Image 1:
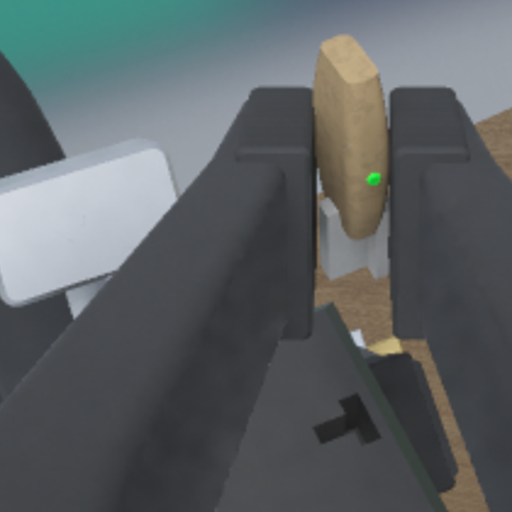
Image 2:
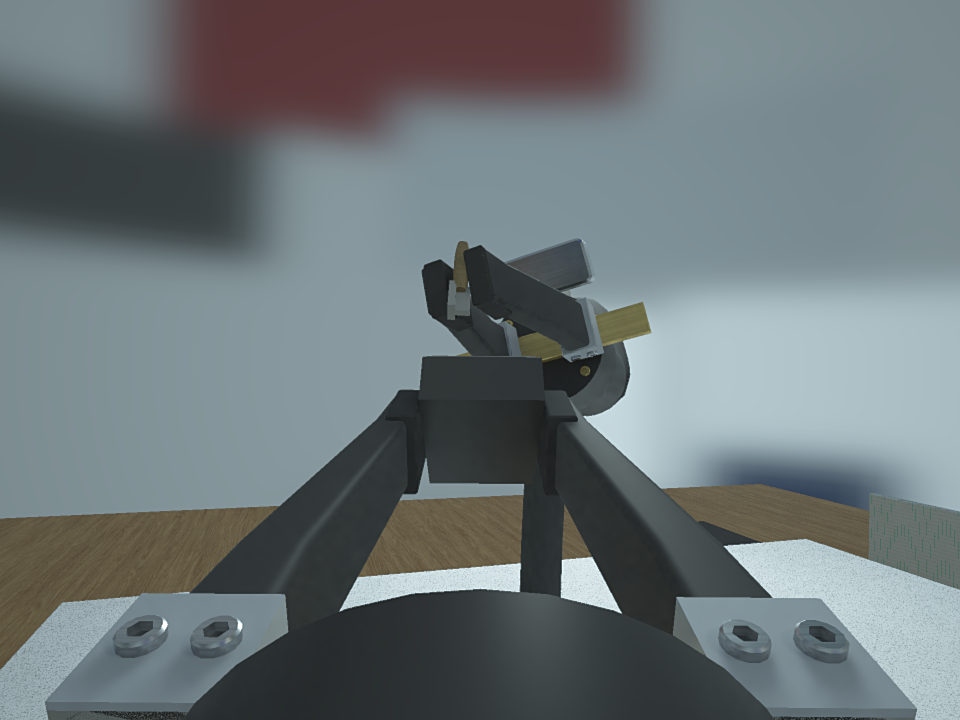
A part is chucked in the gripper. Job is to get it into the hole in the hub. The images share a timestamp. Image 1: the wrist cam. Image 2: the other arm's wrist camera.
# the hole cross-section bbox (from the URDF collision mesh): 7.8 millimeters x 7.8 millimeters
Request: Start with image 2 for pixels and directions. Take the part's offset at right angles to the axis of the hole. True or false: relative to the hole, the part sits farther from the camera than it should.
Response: True
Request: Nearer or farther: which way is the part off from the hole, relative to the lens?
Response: Farther
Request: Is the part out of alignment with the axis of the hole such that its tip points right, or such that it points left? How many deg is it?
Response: Left, 1°
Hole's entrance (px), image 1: x=343, y=425
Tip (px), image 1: x=353, y=262
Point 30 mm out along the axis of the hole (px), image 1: x=343, y=286
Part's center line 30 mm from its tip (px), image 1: x=349, y=77
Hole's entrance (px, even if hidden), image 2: x=455, y=398
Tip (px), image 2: x=458, y=312
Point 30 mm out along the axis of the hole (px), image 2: x=458, y=323
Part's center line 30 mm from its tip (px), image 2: x=462, y=253
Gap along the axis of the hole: 0.0365 m
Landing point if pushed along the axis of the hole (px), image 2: x=454, y=402
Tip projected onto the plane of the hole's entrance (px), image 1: x=351, y=435
